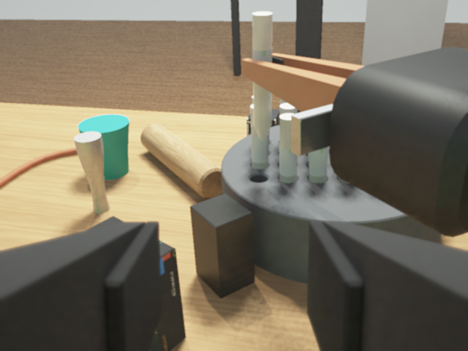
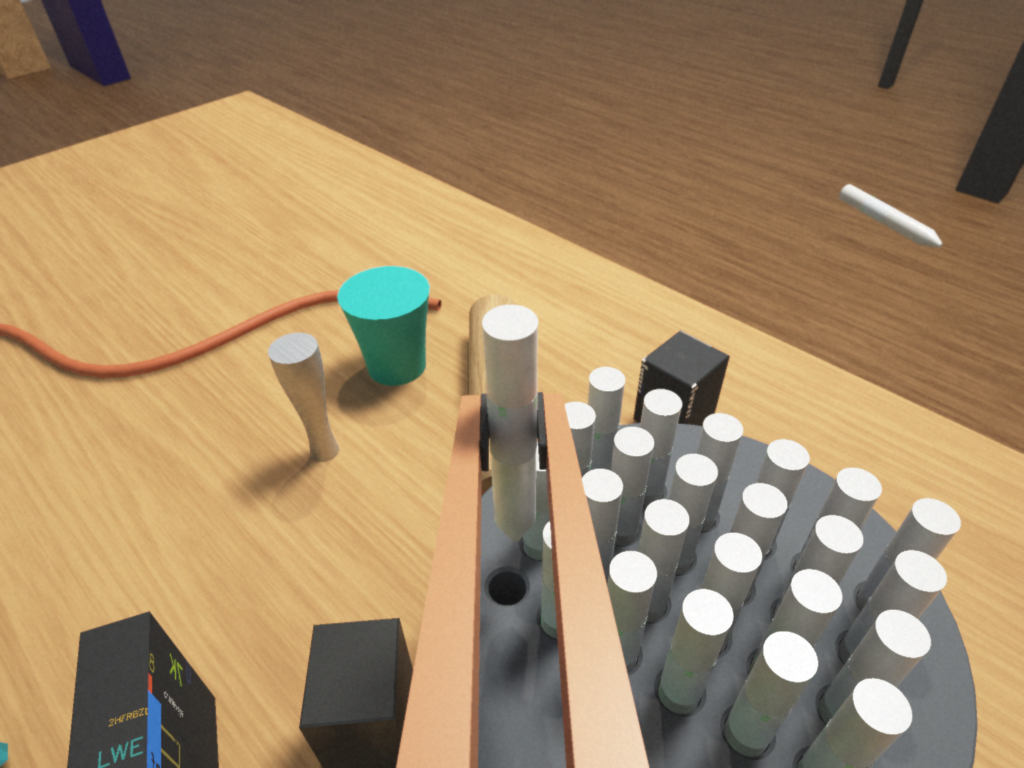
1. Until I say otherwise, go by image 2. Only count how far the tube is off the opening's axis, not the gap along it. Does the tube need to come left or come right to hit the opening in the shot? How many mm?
Left, 3 mm
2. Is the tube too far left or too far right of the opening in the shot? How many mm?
Right, 3 mm
